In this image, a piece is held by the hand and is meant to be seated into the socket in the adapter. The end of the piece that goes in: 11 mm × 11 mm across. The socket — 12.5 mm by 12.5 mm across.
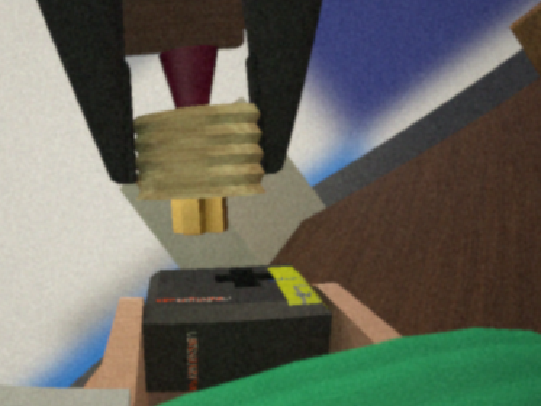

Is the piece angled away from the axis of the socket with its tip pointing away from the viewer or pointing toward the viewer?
toward
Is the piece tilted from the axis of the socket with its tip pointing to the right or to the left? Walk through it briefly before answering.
Tip at (200, 231)
30 mm back along its center line: (190, 88)
If it were straight, that would be at (196, 86)
The difference has a component of 6.1 px to the left
At about 4.83 px/mm, that's 6.1 / 4.83 = 1.3 mm
Its tail end leans asin(1.3 / 30) = 2° that way, so its tip points to the right
Final answer: right
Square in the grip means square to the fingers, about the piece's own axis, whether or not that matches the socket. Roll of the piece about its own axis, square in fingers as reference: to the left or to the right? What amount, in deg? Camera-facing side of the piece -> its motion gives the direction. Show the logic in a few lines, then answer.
Across its tip, its midline runs from (177, 232) to (224, 231)
Square in the fingers, that would run from (175, 233) to (225, 229)
So it's rolled about 22° to the left
Final answer: left, 22 degrees
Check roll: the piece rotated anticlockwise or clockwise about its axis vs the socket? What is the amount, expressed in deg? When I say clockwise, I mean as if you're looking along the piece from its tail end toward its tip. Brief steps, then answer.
Across its tip, its midline runs from (177, 232) to (224, 231)
Matched to the socket, that would run from (175, 233) to (225, 229)
So it's rolled about 22° clockwise
Final answer: clockwise, 22 degrees
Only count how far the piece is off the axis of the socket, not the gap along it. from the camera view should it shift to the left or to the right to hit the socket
to the right
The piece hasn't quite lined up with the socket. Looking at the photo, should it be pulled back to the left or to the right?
It should be pulled back to the right.
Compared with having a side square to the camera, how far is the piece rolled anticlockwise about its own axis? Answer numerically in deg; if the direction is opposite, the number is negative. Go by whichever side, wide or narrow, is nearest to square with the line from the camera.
-20
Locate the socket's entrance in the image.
(244, 277)
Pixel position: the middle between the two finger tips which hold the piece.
(197, 179)
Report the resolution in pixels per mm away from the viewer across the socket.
1.5
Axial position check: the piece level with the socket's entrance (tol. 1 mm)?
no
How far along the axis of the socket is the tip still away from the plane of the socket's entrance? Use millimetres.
11.1 mm
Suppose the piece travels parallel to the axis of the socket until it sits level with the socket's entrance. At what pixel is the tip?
(201, 281)
